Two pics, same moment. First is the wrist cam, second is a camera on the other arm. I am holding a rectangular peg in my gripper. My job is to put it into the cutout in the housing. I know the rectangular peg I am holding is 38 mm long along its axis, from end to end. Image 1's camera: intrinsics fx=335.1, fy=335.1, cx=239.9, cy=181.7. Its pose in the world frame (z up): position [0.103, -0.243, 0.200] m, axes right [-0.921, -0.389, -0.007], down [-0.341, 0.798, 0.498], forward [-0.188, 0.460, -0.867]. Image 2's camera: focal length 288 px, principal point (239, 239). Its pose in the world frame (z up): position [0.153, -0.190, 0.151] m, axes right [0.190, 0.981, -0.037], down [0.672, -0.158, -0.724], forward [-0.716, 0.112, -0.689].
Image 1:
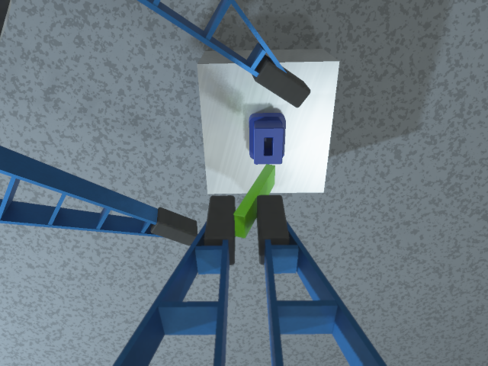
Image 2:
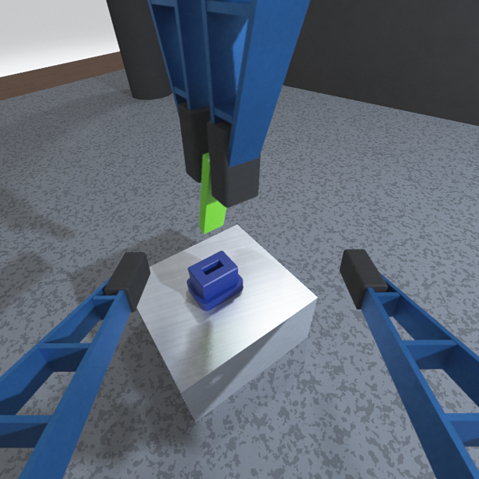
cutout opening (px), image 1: (268, 146)
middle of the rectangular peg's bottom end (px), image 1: (270, 174)
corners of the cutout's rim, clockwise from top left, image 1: (264, 137), (273, 137), (272, 155), (264, 155)
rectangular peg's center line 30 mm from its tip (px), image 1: (247, 213)
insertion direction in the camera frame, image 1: [0.01, -0.50, 0.87]
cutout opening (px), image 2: (212, 267)
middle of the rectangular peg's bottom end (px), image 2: (211, 226)
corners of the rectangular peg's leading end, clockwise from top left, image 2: (198, 227), (218, 218), (223, 225), (203, 234)
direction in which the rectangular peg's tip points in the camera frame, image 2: [-0.15, 0.50, 0.86]
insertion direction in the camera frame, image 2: [0.04, 0.72, 0.69]
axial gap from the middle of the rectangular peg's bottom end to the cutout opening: 24.0 mm
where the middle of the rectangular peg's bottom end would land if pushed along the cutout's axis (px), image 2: (216, 266)
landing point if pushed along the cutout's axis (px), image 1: (267, 150)
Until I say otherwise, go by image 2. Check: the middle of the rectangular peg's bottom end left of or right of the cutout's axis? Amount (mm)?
right, 1.8 mm
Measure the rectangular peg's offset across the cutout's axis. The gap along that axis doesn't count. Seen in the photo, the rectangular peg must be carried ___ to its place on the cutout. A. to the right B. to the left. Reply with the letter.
B
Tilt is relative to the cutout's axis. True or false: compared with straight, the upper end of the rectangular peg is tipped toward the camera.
True
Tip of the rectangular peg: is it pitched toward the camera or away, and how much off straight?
Away, 17.9°
